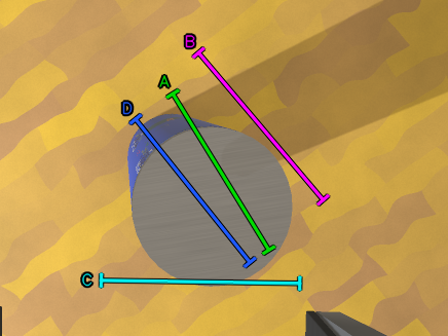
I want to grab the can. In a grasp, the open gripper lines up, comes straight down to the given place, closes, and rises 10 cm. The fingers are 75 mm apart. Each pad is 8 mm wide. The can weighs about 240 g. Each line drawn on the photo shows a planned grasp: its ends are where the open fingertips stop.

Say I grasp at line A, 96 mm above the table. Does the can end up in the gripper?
Yes.
